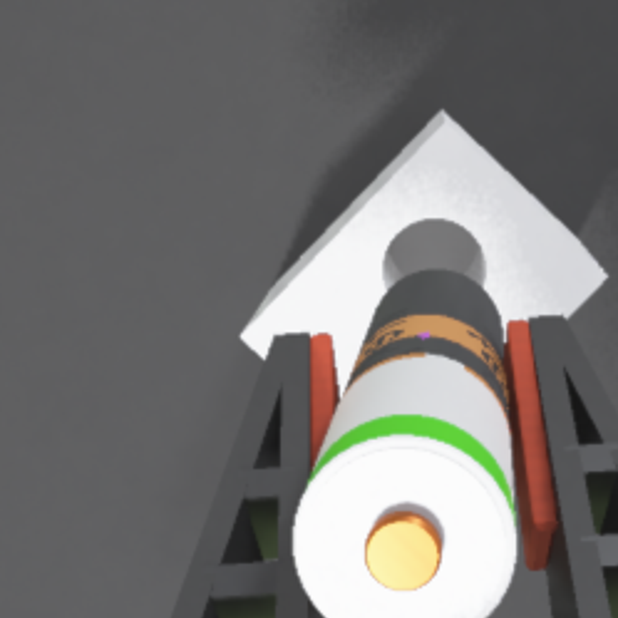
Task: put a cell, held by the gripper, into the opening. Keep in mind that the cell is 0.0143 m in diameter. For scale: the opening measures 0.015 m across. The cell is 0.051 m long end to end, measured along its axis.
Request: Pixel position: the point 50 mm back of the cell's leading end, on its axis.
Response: (403, 546)
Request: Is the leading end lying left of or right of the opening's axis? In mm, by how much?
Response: 0 mm
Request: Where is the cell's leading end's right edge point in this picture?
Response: (503, 334)
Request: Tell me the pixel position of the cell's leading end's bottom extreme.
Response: (436, 398)
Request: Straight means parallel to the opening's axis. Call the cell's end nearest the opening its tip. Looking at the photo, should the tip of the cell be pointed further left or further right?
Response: It should be pointed further left.
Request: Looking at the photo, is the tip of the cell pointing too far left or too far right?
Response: It's pointing too far right.
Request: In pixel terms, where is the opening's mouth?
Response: (434, 270)
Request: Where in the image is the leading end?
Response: (436, 333)
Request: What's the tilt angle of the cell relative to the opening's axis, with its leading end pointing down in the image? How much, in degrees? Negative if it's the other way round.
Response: -2
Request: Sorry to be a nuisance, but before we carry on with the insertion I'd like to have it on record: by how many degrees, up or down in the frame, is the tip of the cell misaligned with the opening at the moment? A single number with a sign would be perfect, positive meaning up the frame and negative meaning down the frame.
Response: +2°
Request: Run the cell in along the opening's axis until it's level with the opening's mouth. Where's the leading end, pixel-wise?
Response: (433, 264)
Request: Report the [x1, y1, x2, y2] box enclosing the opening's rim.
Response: [382, 218, 486, 321]
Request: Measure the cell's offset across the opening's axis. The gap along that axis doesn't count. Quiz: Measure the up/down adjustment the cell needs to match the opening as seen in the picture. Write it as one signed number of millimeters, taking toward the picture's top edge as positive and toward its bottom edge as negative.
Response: -1 mm
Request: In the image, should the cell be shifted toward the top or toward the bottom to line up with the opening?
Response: Toward the bottom
